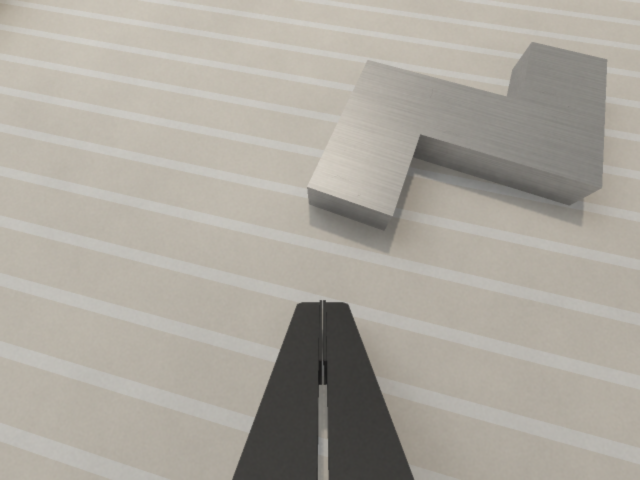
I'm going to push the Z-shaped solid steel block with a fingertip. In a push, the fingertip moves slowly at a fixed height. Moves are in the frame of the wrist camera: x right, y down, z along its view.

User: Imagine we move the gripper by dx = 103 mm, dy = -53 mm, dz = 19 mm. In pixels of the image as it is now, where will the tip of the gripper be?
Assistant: (613, 146)

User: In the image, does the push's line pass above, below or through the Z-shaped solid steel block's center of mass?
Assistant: Below it

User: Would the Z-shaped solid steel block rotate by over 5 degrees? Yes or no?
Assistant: Yes
